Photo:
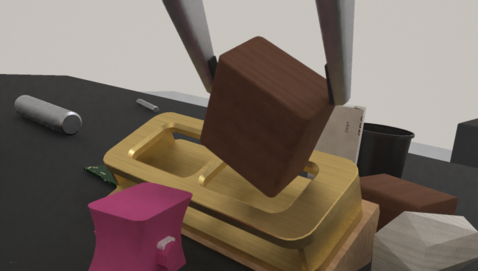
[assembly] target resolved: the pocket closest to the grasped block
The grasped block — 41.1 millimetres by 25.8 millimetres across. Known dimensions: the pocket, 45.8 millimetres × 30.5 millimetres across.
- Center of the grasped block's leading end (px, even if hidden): (251, 154)
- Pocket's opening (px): (256, 174)
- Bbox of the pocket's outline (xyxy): [197, 143, 319, 212]
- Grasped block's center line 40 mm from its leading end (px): (277, 83)
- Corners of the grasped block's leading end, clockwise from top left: (198, 141), (235, 116), (304, 168), (270, 199)
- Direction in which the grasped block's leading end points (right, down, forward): [-0.22, 0.68, 0.70]
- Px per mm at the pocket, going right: 2.3
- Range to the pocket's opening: 20.7 cm
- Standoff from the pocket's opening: 1.10 cm
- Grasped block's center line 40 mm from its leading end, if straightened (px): (229, 72)
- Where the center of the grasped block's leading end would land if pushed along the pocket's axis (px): (256, 174)
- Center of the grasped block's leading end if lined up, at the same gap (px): (251, 154)
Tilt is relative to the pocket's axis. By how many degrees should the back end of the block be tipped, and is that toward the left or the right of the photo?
23°, toward the left.
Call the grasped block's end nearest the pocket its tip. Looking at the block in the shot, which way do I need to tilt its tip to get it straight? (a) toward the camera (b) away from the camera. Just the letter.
a
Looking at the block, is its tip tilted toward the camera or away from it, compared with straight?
away
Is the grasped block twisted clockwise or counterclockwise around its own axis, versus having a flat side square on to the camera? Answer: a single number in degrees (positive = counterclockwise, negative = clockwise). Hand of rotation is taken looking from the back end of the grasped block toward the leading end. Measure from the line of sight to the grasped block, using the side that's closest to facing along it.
-24
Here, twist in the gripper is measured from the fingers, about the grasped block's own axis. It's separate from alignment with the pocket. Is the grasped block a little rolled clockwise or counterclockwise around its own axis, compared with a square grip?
Clockwise
